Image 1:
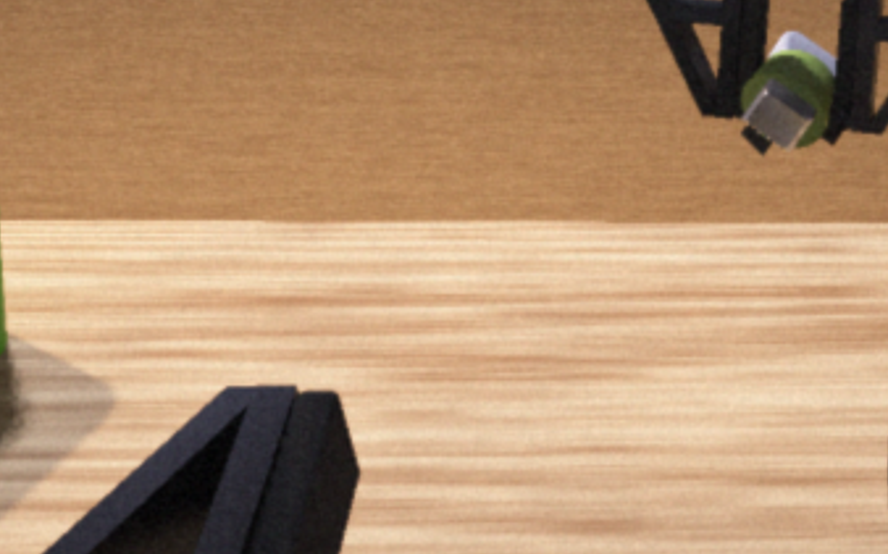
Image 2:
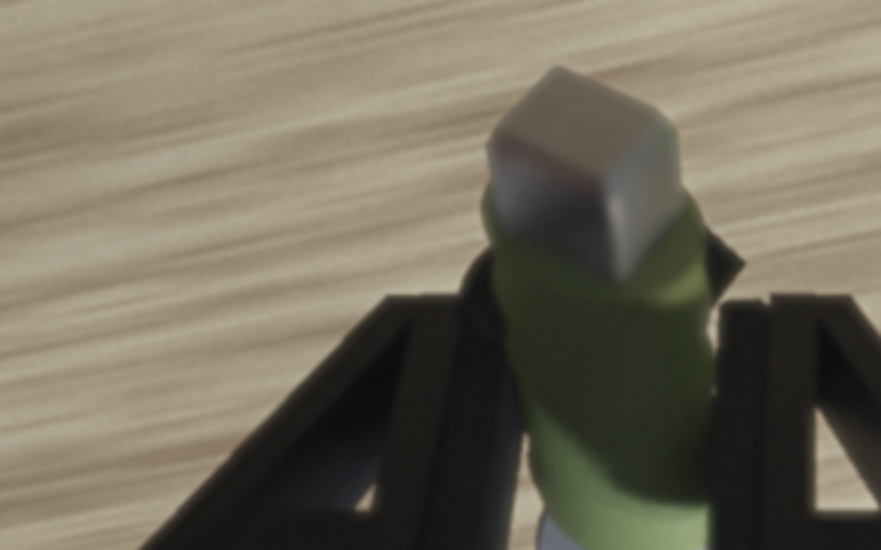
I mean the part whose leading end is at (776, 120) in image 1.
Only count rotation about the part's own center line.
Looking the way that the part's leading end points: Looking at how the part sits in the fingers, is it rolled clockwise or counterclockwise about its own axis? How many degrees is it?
Counterclockwise, 30 degrees
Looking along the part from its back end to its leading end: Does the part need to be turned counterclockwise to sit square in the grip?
No
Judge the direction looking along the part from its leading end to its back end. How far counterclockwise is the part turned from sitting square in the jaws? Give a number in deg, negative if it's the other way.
-30
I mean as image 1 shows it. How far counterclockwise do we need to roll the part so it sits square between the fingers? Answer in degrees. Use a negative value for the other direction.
30
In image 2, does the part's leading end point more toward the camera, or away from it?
Toward
